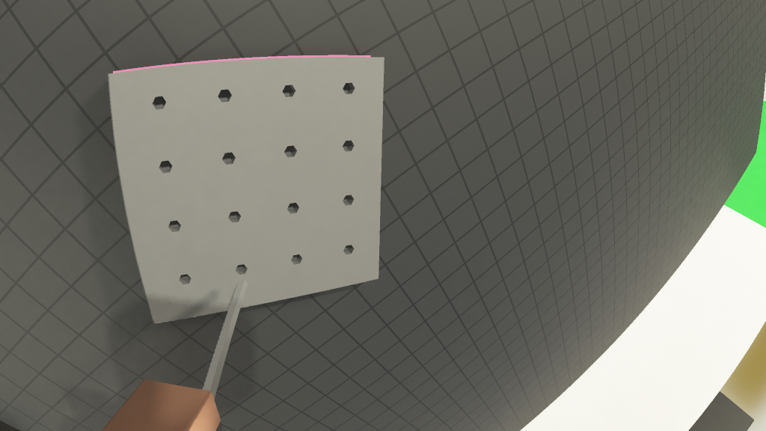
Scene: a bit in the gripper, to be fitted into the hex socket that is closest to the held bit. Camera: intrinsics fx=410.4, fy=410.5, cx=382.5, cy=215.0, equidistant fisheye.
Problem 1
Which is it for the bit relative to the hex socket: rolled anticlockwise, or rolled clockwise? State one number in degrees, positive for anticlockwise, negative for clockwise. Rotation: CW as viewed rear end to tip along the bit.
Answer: 0

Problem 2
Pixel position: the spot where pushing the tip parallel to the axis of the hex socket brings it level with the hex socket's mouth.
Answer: [238, 271]

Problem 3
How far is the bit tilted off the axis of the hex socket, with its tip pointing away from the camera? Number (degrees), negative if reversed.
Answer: 6

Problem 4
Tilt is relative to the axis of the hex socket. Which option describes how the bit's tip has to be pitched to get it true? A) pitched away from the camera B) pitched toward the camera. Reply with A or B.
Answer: B

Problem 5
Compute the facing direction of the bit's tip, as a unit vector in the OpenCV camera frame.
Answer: [-0.14, -0.33, 0.93]

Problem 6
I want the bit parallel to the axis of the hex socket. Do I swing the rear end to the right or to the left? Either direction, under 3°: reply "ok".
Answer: right

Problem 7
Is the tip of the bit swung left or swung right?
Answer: It's swung right.

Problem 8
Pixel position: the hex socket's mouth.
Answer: [241, 269]

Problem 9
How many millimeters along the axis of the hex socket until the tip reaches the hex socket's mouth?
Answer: 8.2 mm

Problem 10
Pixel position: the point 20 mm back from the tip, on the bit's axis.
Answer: [231, 319]

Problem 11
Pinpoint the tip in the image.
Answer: [242, 283]

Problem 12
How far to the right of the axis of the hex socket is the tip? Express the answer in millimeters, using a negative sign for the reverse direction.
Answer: -0.9

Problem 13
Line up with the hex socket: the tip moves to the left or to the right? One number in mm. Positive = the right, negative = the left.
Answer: 0.9

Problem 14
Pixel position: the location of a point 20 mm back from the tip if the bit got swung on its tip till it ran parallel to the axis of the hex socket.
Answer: [255, 319]
